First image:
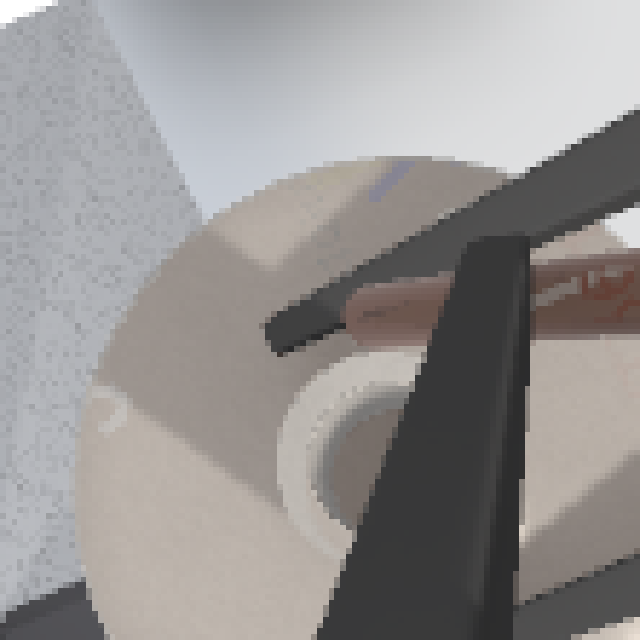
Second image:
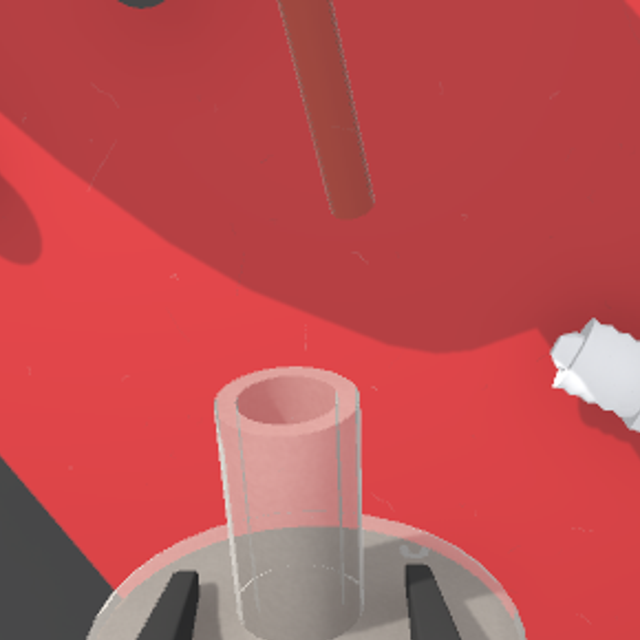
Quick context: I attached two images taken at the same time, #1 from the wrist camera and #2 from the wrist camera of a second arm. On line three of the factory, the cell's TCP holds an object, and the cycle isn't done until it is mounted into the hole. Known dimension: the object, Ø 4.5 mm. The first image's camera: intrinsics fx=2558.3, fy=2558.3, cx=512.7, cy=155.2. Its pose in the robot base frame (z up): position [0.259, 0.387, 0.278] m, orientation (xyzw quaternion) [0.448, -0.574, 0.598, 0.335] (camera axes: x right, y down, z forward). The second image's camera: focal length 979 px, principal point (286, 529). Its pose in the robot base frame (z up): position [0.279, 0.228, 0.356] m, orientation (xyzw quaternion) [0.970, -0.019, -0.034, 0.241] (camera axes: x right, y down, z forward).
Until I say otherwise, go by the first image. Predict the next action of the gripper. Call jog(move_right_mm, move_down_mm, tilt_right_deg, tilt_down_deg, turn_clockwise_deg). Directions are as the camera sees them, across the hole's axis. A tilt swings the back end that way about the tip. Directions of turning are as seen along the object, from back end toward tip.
jog(-0.2, 8.9, -17, -4, 0)
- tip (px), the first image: (374, 316)
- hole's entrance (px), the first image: (385, 460)
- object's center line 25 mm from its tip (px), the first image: (480, 306)
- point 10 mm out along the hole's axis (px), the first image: (379, 453)
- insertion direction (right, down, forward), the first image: [-0.01, 0.17, 0.99]
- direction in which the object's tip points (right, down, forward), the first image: [-0.31, 0.08, 0.95]
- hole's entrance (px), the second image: (286, 399)
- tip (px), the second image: (352, 206)
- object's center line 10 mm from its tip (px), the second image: (330, 111)
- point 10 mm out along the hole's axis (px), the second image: (281, 319)
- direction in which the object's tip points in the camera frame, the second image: [0.25, 0.63, 0.74]
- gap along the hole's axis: 23.2 mm
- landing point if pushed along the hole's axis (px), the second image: (357, 411)
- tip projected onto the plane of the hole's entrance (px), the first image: (388, 347)
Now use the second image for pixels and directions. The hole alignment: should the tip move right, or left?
left
